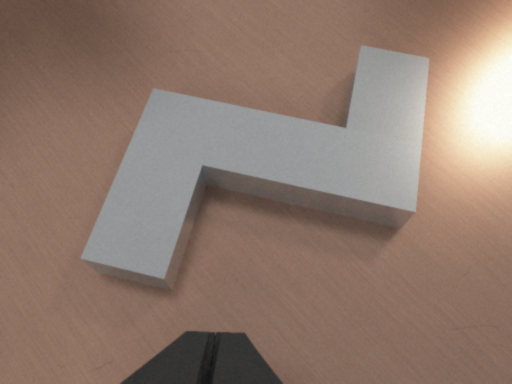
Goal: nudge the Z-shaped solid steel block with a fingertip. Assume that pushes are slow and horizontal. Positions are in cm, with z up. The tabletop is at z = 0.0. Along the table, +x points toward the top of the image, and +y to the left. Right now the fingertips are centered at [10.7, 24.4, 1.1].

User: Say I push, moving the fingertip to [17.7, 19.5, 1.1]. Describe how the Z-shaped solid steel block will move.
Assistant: It slides, and turns counterclockwise by about 20° (seen from above).

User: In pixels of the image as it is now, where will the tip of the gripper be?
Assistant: [356, 152]

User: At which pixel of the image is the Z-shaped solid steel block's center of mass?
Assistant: [274, 157]
